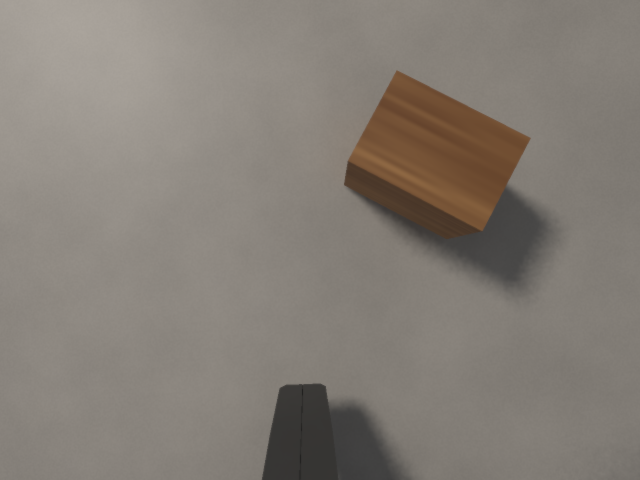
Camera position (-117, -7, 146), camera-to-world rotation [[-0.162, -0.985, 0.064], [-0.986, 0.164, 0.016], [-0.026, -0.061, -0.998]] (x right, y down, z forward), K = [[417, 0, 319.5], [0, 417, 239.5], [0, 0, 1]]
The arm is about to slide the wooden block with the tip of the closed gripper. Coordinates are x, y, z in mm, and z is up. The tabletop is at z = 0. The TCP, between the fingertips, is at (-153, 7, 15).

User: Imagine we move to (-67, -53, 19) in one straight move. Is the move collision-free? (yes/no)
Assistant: no

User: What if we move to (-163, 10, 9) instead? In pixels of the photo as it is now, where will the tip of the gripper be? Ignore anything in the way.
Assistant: (299, 416)
